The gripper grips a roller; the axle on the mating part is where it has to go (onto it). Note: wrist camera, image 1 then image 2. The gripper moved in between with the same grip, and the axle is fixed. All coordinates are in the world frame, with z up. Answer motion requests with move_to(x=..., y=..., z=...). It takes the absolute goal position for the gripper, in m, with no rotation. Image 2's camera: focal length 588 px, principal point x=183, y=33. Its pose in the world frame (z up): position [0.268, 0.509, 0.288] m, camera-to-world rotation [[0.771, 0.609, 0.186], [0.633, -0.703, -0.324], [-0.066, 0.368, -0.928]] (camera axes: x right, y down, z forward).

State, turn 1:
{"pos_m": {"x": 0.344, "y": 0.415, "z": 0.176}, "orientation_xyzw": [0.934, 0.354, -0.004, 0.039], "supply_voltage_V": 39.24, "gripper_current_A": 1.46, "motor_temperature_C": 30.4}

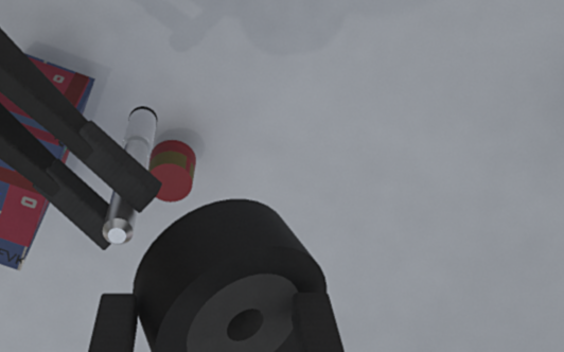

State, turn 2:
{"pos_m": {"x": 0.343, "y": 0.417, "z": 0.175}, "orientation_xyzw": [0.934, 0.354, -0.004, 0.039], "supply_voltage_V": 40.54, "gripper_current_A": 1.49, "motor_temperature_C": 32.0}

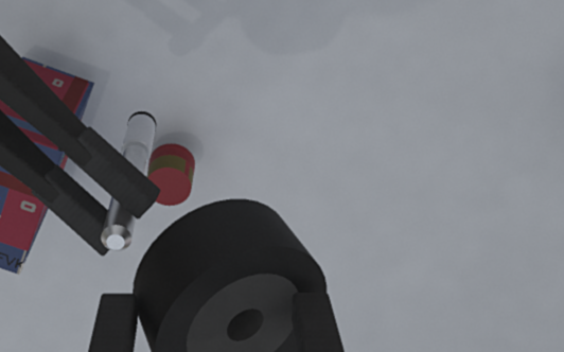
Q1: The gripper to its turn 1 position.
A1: move_to(x=0.344, y=0.415, z=0.176)

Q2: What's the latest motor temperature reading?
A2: 32.0 C

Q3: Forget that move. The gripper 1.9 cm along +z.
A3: move_to(x=0.343, y=0.417, z=0.194)
